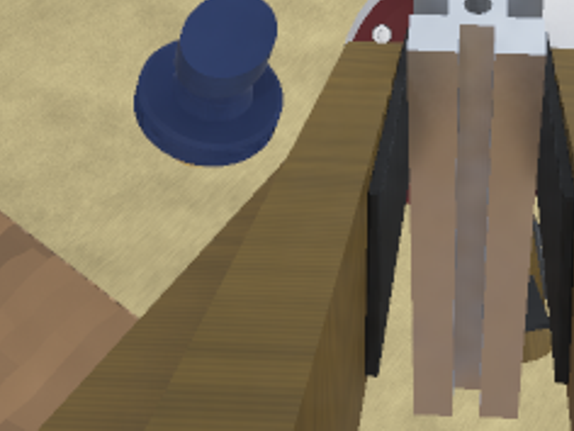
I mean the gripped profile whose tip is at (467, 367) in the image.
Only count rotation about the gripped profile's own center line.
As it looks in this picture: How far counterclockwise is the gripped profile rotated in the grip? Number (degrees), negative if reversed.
0
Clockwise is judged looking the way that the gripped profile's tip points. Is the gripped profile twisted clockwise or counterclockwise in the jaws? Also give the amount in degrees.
0 deg
